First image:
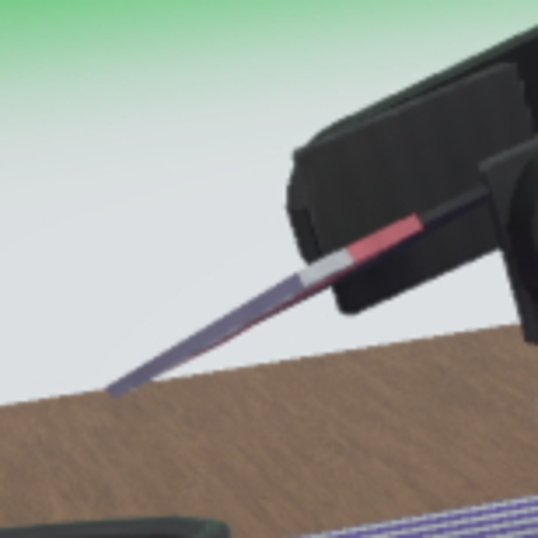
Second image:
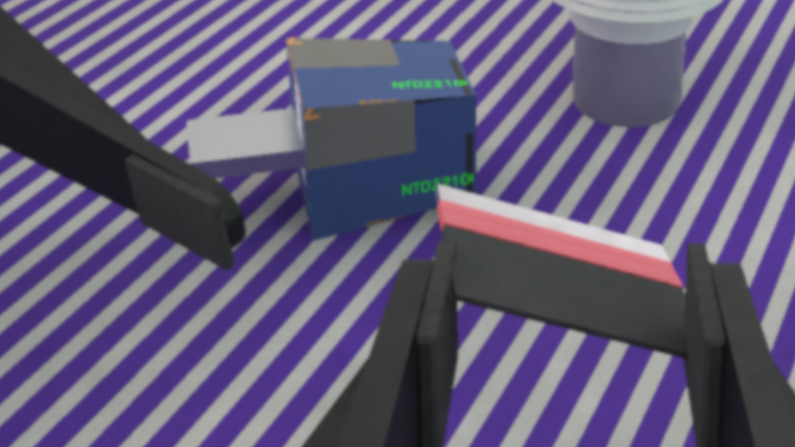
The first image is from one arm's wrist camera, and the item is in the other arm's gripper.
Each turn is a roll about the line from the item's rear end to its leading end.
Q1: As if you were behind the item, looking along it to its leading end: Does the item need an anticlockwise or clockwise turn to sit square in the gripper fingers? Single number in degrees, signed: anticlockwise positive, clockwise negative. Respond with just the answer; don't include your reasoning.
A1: +19
